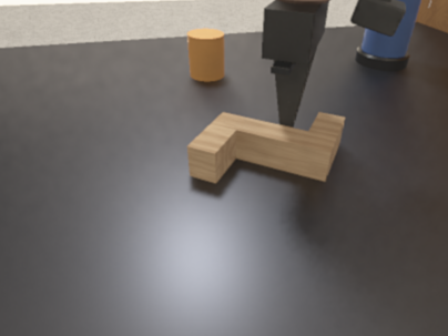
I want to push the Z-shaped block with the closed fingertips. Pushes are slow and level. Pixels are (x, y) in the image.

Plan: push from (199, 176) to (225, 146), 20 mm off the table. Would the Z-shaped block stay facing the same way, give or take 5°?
No
